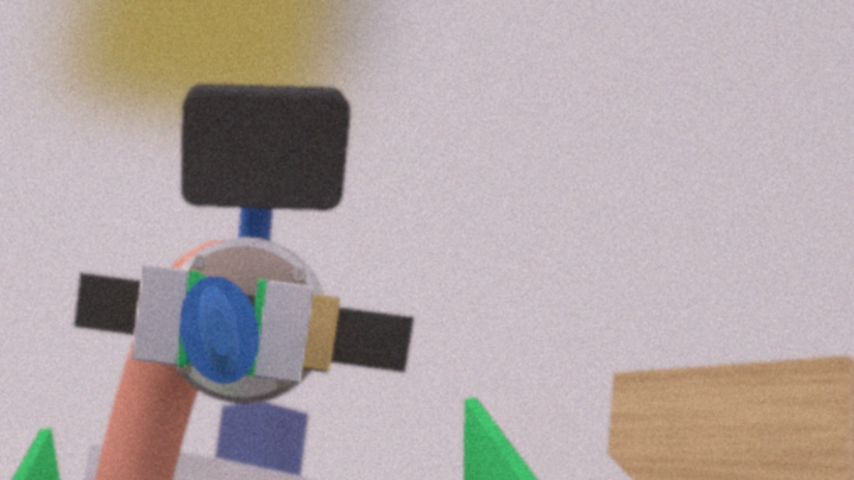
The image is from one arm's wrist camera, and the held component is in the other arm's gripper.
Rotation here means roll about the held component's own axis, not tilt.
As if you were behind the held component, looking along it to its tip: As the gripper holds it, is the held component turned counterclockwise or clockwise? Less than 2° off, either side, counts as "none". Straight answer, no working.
clockwise
